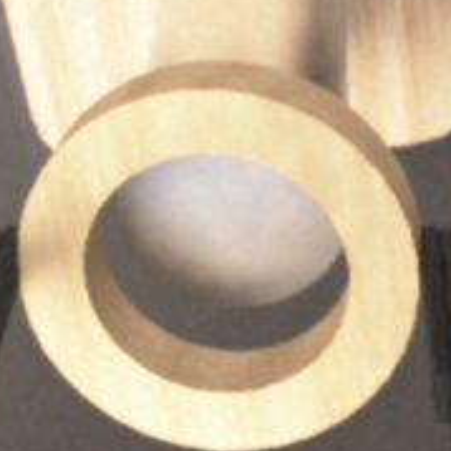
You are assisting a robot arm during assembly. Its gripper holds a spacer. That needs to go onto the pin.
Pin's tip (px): x=233, y=209
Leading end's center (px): x=227, y=238
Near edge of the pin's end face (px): x=244, y=106
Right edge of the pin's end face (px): x=350, y=220
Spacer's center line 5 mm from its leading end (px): x=219, y=263
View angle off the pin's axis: 33°
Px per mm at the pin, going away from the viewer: 8.4
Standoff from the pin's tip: 5.5 mm
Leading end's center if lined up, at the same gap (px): x=230, y=240
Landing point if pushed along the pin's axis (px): x=231, y=207
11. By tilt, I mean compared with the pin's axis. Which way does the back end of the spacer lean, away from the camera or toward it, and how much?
Toward the camera, 4 degrees.
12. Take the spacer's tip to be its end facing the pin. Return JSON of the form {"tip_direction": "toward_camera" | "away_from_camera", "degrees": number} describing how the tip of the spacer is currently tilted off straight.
{"tip_direction": "away_from_camera", "degrees": 4}
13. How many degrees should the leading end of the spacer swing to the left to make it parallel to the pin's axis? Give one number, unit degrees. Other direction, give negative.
6
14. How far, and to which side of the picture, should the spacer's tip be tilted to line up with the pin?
6° to the left
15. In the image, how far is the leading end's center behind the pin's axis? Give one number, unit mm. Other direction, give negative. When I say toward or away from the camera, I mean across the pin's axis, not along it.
-0.2
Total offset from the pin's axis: 0.3 mm
